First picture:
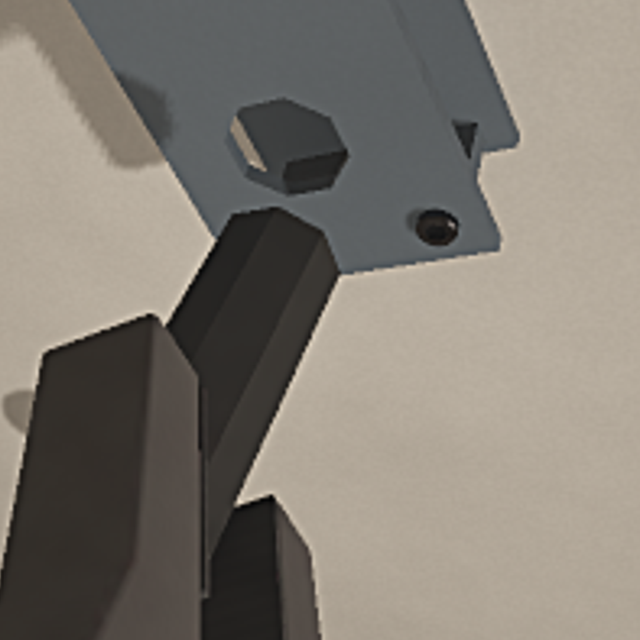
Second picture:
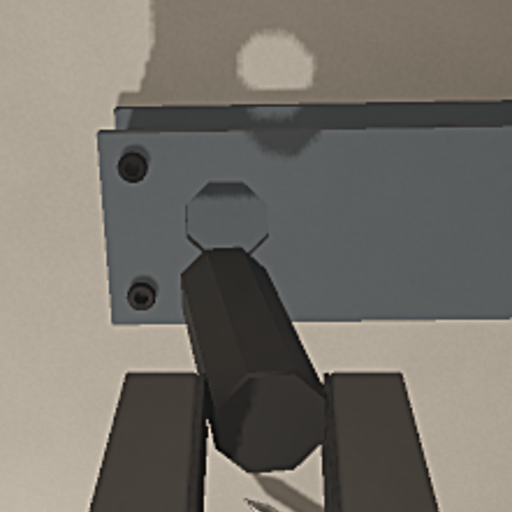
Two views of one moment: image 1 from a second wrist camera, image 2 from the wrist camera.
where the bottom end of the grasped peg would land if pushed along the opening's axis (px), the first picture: [316, 141]
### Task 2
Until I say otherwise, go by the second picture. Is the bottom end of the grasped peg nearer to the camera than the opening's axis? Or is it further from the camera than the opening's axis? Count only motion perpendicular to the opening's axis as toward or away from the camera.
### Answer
further
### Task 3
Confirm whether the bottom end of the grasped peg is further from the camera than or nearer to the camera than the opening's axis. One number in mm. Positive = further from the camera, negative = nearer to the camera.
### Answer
4
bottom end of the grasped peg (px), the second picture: [223, 287]
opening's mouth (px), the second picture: [227, 221]
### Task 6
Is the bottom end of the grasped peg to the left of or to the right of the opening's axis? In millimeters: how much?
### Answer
1 mm right
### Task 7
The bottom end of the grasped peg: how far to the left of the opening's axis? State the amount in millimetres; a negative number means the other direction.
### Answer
-1
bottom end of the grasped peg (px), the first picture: [277, 258]
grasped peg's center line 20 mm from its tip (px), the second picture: [243, 344]
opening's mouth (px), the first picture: [286, 148]
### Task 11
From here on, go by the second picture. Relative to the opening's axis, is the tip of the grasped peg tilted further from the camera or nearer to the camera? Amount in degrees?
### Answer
1° further
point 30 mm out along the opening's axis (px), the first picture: [218, 340]
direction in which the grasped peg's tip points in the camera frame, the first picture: [0.35, -0.57, 0.74]
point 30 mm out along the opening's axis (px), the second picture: [219, 290]
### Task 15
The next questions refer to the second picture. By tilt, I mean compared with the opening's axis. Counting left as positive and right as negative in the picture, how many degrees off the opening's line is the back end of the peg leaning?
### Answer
-10°
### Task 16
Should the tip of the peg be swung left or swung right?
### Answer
It should be swung right.
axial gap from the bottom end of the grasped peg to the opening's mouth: 19 mm
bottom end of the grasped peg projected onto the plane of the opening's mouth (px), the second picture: [228, 243]
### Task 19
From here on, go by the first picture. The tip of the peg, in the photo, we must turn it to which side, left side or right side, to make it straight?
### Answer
left
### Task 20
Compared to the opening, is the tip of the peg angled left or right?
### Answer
Right.
